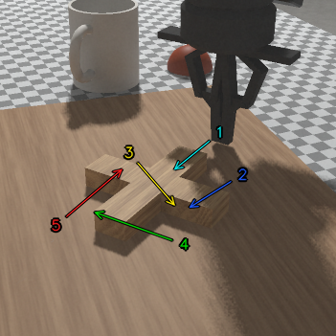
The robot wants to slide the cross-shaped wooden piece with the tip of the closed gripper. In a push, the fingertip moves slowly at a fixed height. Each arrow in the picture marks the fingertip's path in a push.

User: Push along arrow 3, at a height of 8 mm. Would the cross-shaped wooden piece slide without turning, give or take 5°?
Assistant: No.
